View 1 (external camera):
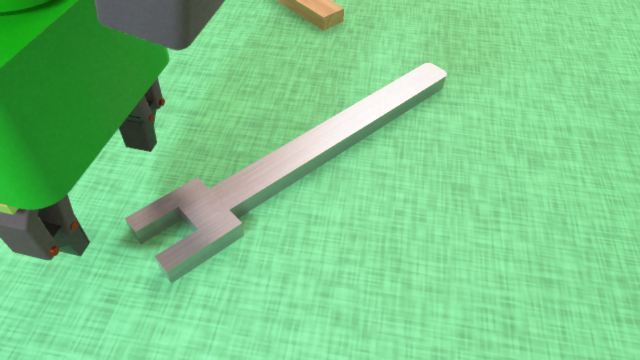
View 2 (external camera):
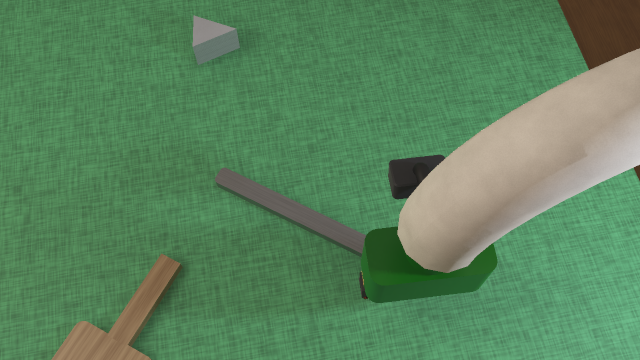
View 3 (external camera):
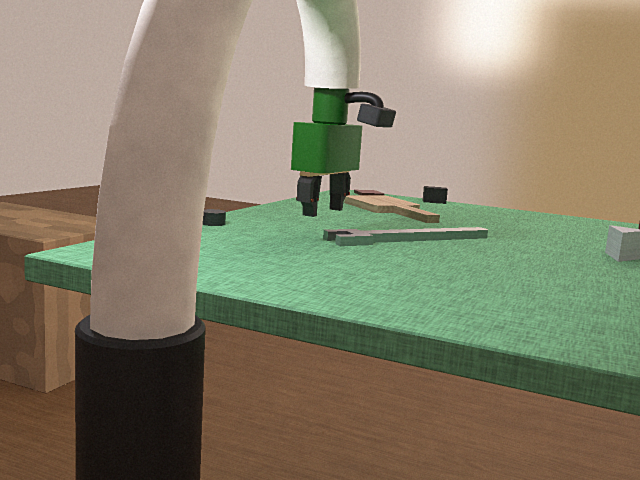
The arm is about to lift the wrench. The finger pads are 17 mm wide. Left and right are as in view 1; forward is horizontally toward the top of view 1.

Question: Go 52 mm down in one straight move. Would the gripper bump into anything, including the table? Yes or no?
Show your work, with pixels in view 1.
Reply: Path of the gripper's tip: [109, 190] to [132, 242]
Height above the table: 37 mm to -15 mm
After 37 mm, a finger hits the table at [110, 279].
Answer: Yes
